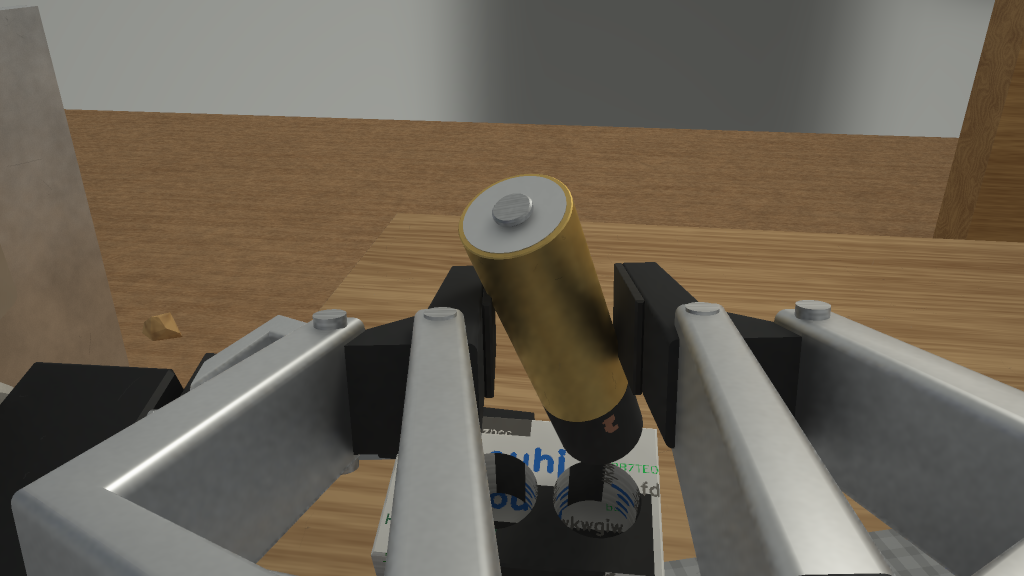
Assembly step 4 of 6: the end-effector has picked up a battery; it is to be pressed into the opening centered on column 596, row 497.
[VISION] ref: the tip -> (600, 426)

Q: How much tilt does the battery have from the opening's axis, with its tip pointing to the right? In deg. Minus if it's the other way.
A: +15
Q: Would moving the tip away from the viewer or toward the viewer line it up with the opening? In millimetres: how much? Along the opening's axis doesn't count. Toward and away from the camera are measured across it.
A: 8.7 mm toward
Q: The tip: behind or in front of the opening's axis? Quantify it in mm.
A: 8.7 mm behind
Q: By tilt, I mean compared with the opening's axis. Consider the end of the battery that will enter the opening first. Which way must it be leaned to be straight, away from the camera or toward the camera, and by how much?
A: Toward the camera, 9°
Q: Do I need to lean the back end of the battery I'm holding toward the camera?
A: No.
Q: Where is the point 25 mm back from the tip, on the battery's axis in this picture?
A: (574, 361)
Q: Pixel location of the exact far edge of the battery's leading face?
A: (603, 390)
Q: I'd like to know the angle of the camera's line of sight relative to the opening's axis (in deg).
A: 33
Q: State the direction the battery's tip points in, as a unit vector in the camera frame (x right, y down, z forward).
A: [0.29, 0.64, 0.72]
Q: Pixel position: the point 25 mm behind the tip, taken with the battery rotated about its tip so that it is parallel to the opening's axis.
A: (609, 346)
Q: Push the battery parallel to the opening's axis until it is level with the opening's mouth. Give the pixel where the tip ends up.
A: (596, 464)
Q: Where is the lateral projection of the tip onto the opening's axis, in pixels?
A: (600, 460)
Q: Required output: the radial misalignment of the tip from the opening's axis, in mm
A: 8.7
